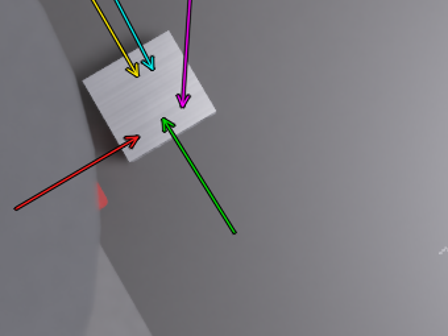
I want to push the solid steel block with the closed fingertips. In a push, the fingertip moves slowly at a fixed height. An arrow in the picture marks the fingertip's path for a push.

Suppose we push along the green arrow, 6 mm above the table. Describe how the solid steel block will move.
It slides along with almost no turn.
